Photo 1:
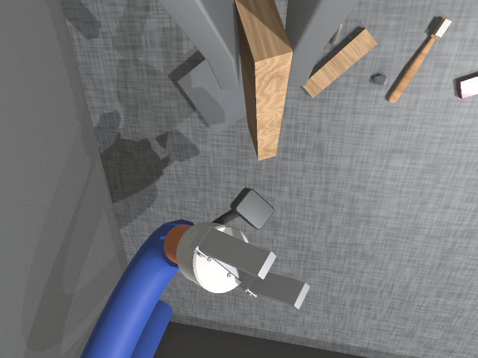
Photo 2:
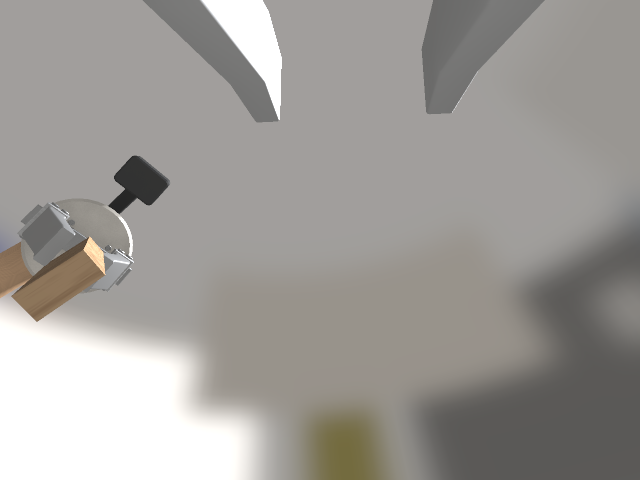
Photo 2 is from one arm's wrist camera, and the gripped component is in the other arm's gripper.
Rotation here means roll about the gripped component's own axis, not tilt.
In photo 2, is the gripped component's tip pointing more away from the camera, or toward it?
Toward
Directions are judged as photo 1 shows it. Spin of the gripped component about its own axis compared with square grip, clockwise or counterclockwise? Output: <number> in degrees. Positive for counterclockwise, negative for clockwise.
15
